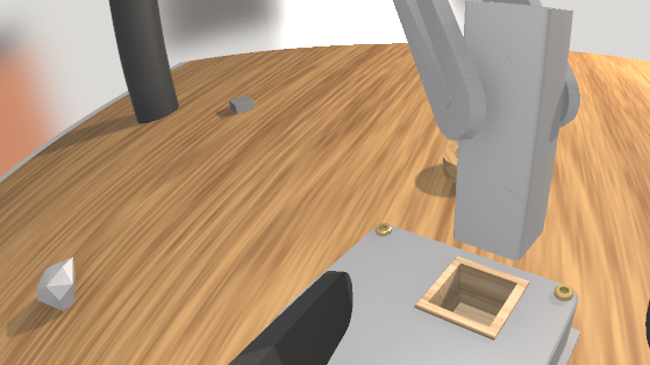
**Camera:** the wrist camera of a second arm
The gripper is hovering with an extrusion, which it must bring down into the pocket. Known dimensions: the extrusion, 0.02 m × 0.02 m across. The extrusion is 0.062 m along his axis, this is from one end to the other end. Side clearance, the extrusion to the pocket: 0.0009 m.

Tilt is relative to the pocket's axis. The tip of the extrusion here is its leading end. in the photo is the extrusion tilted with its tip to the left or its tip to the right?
left
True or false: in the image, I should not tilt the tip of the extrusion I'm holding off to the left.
True
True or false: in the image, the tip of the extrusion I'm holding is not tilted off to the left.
False
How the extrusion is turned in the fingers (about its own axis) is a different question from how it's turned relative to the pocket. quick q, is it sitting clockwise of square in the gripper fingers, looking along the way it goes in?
no
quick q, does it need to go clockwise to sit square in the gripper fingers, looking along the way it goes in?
yes
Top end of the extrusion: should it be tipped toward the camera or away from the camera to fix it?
toward
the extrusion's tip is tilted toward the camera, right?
yes
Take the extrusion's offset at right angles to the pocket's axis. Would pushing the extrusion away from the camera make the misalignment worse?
No
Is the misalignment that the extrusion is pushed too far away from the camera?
No
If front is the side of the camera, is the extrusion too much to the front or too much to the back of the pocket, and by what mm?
Too much to the front, 3.3 mm.
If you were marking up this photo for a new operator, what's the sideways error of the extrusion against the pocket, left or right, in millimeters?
Right, 6.8 mm
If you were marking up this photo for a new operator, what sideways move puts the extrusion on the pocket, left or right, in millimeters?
Left, 6.8 mm
